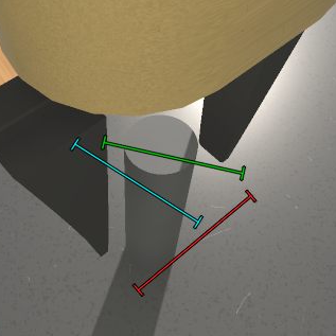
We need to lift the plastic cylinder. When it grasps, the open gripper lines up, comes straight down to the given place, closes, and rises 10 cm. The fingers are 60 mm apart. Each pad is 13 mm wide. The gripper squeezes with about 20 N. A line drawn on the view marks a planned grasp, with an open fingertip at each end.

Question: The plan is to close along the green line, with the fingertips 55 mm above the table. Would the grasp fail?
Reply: Yes
